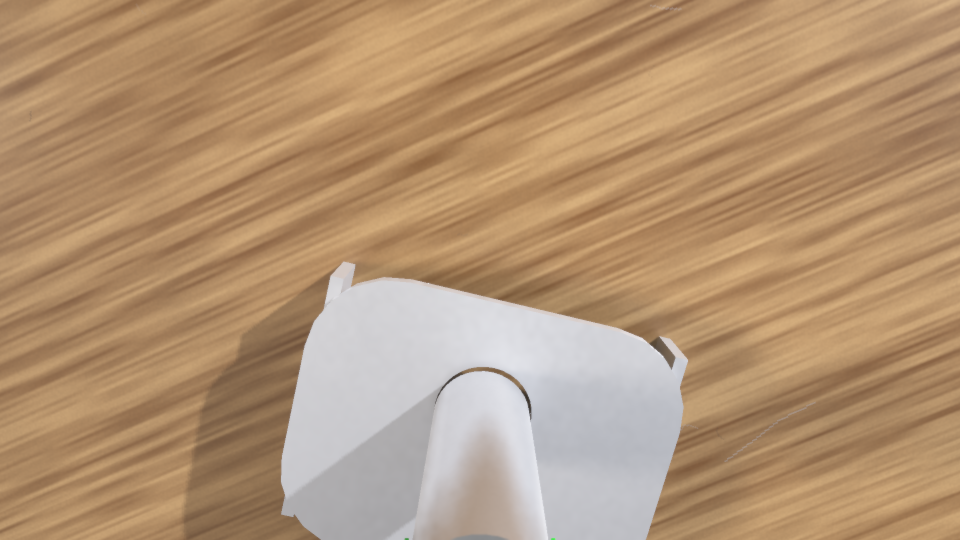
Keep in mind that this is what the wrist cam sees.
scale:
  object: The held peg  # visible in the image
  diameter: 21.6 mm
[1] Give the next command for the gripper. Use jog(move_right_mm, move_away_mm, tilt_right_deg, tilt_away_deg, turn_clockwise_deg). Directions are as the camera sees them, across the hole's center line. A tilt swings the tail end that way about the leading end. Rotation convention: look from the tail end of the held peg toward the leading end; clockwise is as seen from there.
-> jog(0.3, 0.0, 0, 0, 0)
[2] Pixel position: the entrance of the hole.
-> (482, 413)
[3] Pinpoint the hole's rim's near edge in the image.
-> (482, 366)
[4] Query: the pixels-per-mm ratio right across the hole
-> 4.4
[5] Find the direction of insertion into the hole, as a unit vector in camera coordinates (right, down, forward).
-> [0.00, -0.20, 0.98]
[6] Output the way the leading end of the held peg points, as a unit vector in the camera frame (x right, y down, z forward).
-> [0.01, -0.20, 0.98]
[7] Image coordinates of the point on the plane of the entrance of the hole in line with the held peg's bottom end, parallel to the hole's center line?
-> (481, 413)
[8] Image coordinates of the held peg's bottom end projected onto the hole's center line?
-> (482, 416)
